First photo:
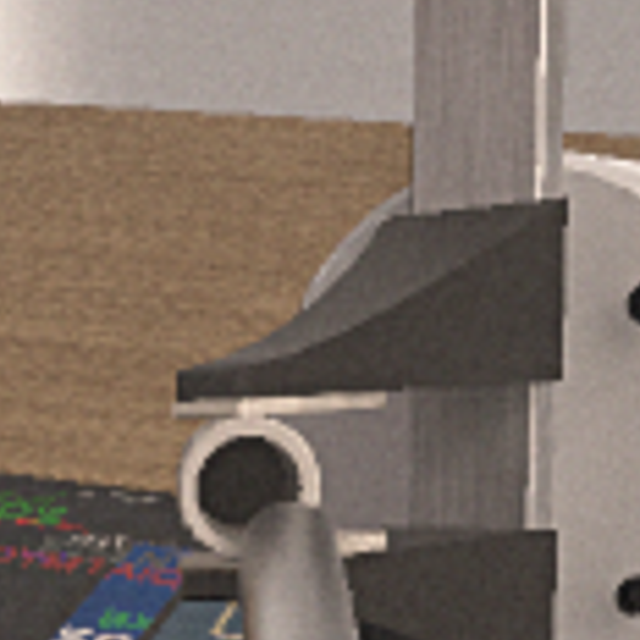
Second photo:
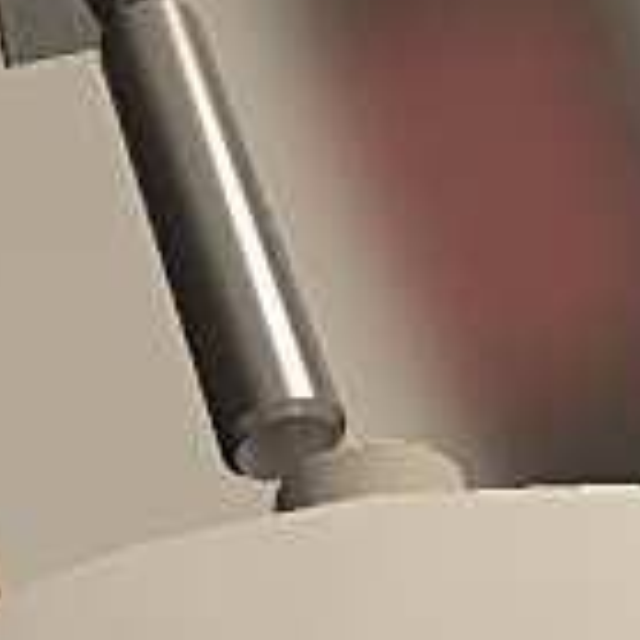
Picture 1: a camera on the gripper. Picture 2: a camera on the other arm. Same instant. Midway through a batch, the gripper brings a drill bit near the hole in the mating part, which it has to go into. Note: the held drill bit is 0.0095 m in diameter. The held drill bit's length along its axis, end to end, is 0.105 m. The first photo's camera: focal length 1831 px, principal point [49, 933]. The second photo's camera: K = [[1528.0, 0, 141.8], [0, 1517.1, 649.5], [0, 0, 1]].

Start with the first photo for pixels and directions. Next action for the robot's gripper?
Tilt the drill bit's tail end 12° toward the top of the picture, pivoting on its leading end. Shift the drill bit 4 mm to the left and 5 mm toward the top of the picture. Then guide it straight in.
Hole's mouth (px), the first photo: [248, 490]
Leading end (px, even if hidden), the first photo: [288, 547]
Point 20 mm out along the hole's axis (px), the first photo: [257, 499]
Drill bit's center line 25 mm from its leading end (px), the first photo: [298, 628]
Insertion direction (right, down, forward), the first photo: [0.07, -0.27, 0.96]
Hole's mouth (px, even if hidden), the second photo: [368, 491]
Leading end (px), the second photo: [287, 449]
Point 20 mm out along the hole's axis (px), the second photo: [346, 281]
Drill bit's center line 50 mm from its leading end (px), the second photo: [141, 16]
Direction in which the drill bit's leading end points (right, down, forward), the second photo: [0.21, 0.84, -0.50]
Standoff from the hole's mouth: 2 mm
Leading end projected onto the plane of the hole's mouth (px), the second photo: [289, 474]
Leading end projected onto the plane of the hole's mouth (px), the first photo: [286, 545]
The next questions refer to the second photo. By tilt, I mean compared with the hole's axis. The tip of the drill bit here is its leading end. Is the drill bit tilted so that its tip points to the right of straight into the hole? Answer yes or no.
yes
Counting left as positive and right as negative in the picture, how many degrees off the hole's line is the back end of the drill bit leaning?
12°
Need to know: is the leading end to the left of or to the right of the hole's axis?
Left
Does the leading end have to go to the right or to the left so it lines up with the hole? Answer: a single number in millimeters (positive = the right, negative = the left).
6
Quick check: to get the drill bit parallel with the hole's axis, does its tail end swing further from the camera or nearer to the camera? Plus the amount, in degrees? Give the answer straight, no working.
Nearer, 2°
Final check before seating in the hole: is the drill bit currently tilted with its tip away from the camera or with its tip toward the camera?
It is tilted with its tip 2° toward the camera.
